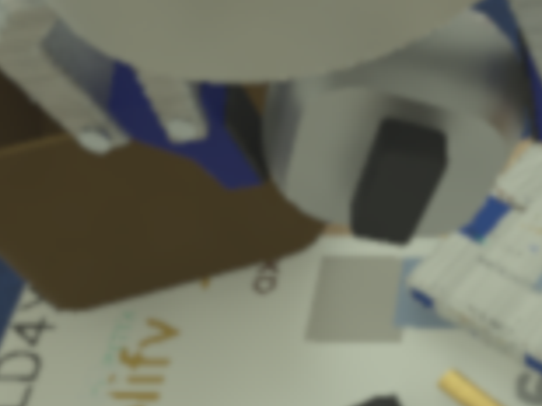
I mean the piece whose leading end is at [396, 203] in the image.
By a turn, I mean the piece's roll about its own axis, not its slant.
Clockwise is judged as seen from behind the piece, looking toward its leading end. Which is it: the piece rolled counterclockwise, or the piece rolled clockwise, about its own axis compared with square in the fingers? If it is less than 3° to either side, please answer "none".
counterclockwise
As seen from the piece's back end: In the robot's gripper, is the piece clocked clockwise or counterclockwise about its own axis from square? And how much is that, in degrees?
31° counterclockwise
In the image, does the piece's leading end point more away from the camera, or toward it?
toward
